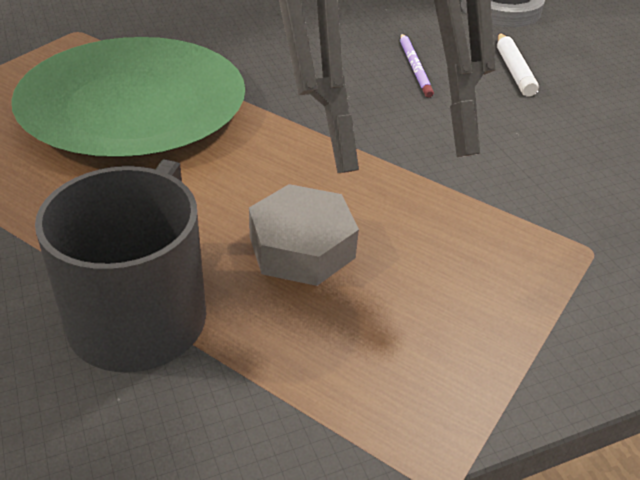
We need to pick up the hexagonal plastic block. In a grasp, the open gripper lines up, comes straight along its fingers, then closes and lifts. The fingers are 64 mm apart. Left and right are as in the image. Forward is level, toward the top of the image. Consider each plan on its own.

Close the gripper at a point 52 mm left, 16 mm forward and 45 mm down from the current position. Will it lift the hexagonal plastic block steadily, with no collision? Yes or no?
No

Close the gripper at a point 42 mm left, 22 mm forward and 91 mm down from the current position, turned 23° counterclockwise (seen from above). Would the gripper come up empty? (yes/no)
yes

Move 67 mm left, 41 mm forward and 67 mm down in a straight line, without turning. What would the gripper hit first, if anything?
Nothing

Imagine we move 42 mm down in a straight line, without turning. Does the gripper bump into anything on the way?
No.
